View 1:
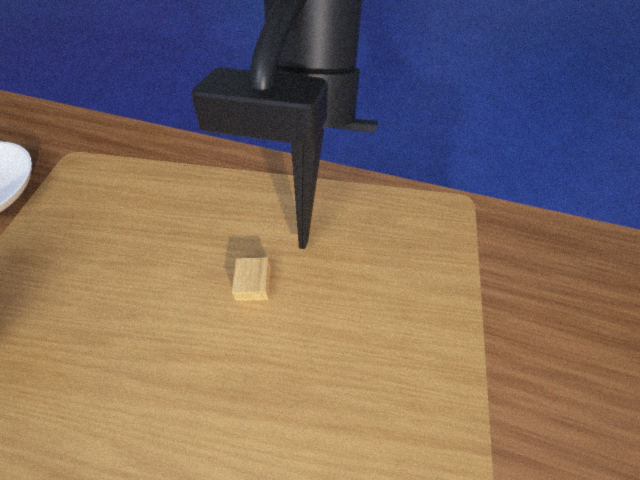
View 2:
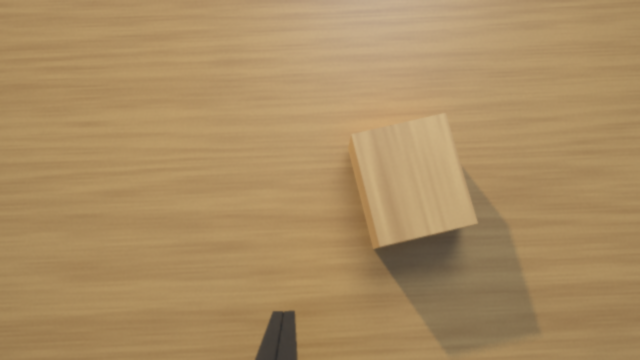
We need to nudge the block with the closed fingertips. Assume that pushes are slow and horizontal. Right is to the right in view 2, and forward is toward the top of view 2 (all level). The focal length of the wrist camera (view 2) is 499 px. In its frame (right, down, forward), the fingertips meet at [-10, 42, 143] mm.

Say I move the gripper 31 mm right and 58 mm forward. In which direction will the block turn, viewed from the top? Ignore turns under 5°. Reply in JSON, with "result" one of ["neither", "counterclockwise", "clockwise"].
{"result": "clockwise"}

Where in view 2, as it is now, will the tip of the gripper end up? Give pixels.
[387, 131]

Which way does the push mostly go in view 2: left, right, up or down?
up

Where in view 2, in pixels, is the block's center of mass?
[408, 183]
